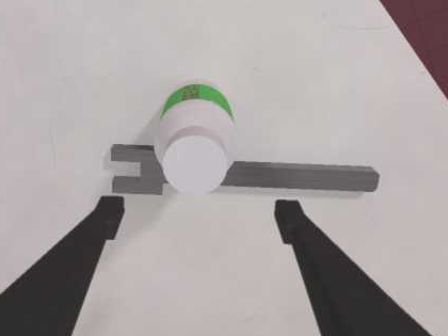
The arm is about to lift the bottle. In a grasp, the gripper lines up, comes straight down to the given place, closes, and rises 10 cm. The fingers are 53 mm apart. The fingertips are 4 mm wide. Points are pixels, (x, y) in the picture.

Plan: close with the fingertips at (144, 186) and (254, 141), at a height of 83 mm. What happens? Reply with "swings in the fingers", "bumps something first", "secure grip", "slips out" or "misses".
secure grip
